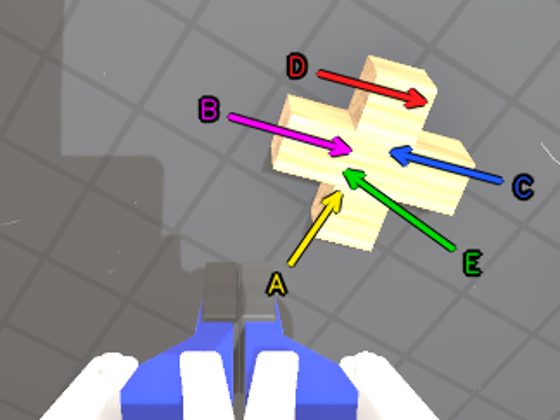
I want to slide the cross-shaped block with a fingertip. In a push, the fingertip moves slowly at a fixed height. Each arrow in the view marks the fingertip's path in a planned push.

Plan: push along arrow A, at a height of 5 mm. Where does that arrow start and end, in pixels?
From (290, 263) to (338, 194)

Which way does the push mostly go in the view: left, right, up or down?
up

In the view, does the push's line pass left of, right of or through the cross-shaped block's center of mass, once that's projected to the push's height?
Through it

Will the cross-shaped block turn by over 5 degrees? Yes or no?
No
